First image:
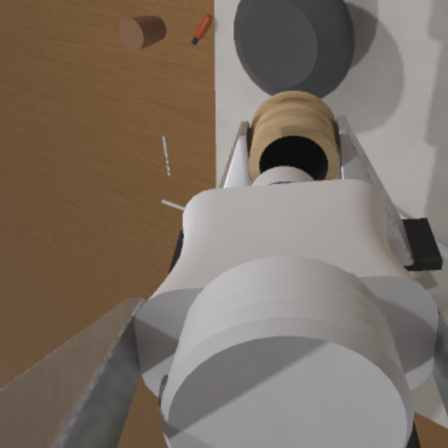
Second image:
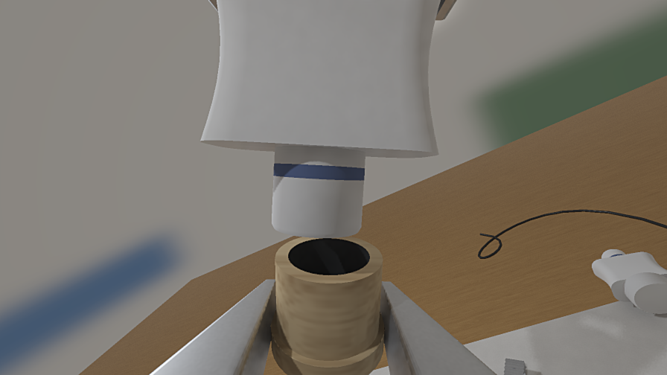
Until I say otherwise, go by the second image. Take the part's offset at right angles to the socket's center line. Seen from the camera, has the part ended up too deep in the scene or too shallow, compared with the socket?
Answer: Too shallow

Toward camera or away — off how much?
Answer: 4.9 mm toward the camera.

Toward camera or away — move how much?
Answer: 4.9 mm away from the camera.

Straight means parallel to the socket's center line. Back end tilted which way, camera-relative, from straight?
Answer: Away from the camera.

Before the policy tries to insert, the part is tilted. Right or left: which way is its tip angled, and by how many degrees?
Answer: Left, 2 degrees

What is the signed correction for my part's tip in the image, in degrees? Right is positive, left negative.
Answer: 2°

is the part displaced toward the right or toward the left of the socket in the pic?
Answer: toward the left

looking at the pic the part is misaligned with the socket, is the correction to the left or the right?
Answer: to the right

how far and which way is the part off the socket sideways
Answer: 3.1 mm left
